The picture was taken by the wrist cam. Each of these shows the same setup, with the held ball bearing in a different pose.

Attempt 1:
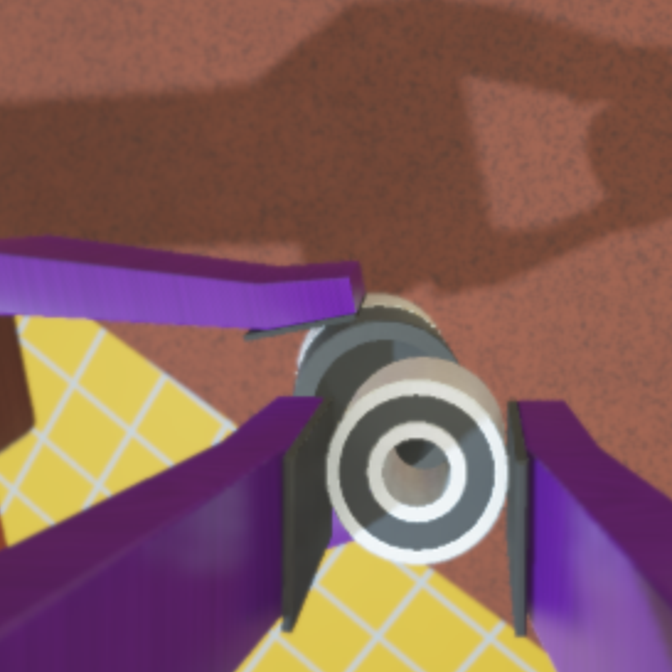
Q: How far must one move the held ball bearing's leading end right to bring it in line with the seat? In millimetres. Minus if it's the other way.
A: -5.3
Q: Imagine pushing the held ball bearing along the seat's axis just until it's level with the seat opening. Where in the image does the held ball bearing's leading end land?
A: [407, 389]

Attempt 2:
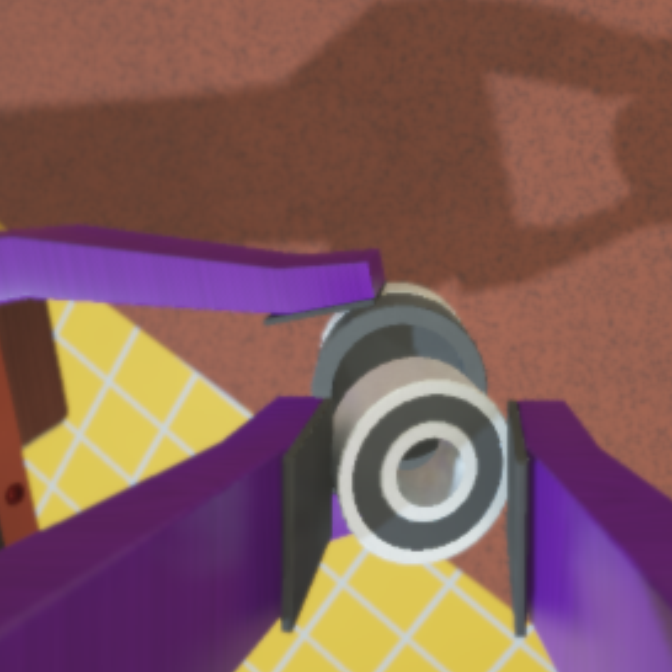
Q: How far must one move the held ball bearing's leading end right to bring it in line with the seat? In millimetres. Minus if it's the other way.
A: -0.2
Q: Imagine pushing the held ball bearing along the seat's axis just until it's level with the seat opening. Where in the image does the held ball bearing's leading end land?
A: [402, 392]

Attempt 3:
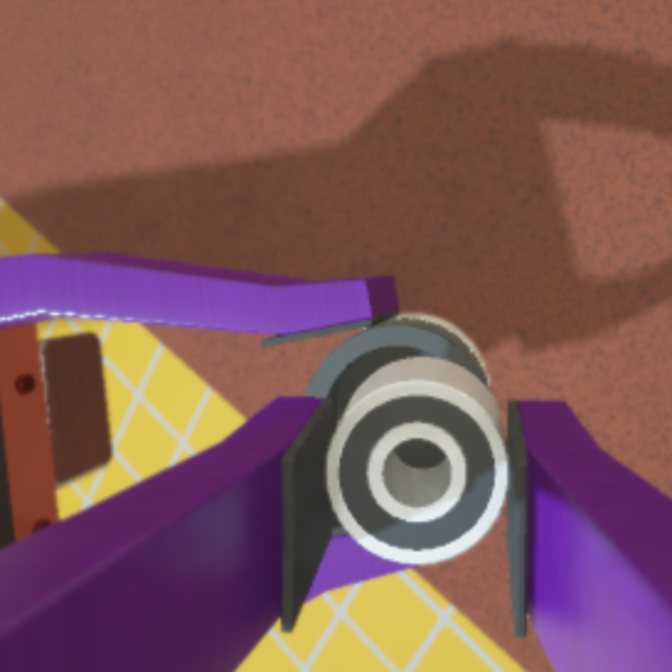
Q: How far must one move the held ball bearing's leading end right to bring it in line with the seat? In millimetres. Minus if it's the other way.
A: -5.4
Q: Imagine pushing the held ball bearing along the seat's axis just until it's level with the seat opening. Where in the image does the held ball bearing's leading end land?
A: [427, 421]

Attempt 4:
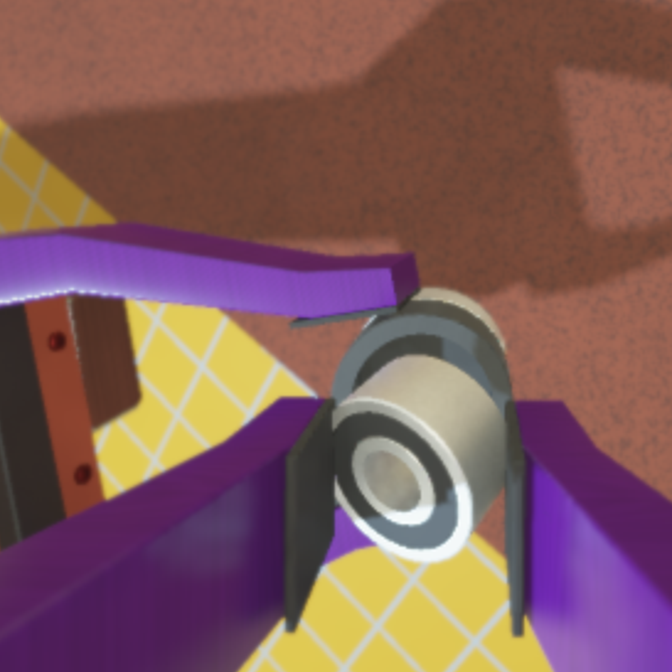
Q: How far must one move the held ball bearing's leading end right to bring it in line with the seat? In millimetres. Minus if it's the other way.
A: -3.4
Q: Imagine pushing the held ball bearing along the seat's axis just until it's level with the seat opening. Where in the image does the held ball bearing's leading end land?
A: [443, 391]

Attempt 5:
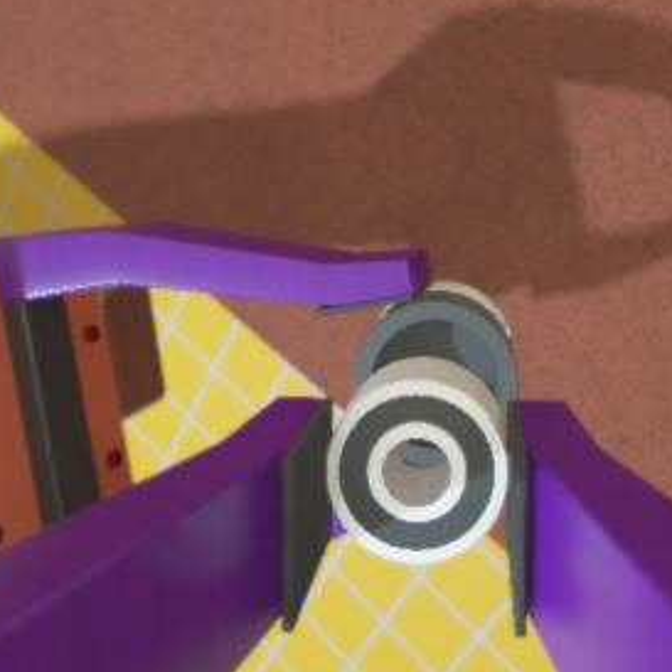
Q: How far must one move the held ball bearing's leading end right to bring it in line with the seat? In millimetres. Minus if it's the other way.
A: 0.1
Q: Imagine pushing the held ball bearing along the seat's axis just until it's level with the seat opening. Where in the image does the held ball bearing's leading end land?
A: [435, 383]

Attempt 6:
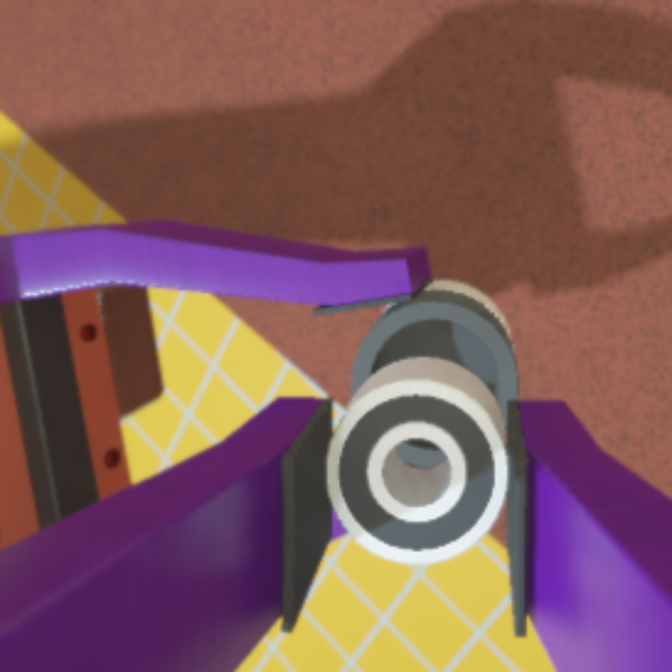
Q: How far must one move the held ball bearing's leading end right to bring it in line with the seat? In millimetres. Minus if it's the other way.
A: 0.0
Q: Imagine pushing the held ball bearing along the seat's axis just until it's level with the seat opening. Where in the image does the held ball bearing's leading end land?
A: [434, 384]

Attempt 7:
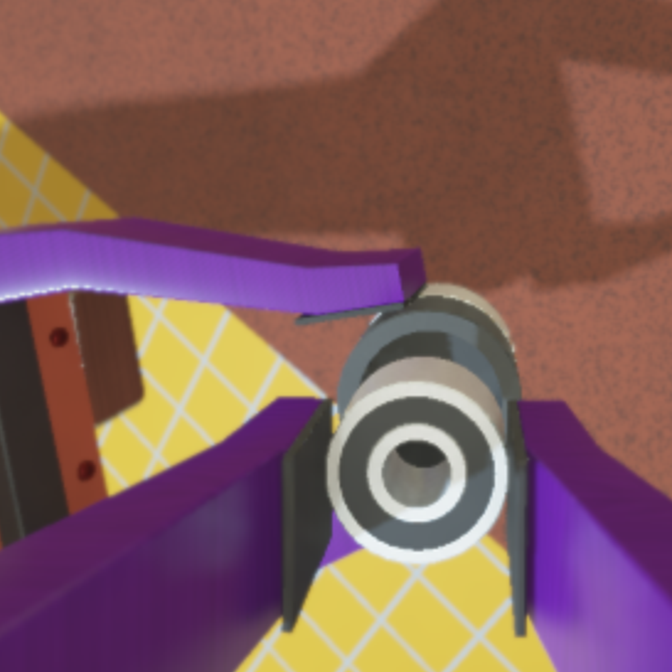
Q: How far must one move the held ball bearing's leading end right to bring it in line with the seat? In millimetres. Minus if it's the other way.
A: -0.2
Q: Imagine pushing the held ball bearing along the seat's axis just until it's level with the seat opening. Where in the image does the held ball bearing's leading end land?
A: [430, 402]

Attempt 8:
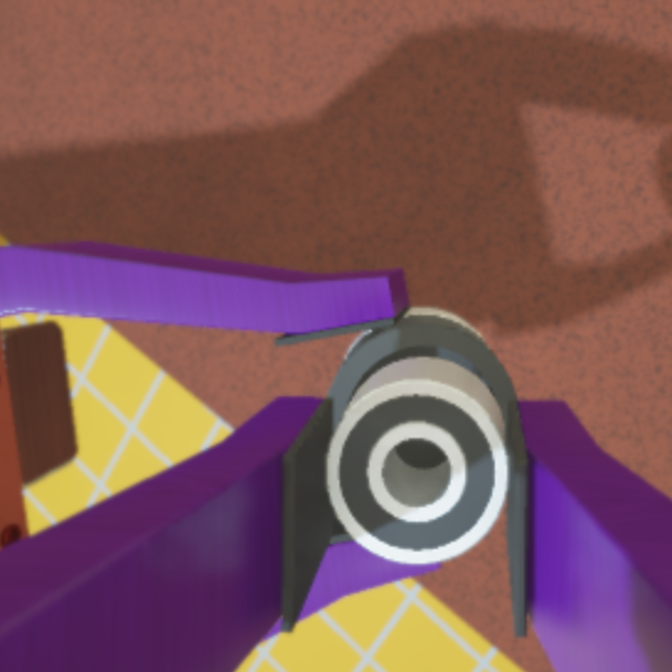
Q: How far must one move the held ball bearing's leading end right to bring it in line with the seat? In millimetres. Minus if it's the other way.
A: 0.0
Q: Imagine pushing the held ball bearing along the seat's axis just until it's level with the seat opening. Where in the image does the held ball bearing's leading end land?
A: [422, 424]
